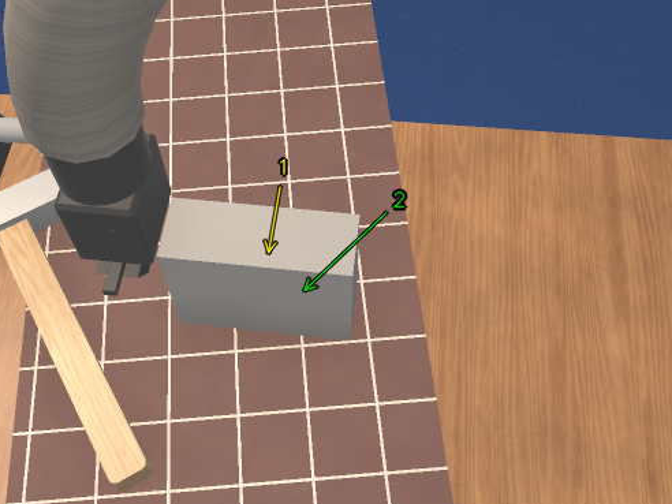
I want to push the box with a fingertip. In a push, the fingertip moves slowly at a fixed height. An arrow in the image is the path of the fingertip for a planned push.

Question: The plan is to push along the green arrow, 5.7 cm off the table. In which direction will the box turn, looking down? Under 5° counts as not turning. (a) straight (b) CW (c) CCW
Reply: b
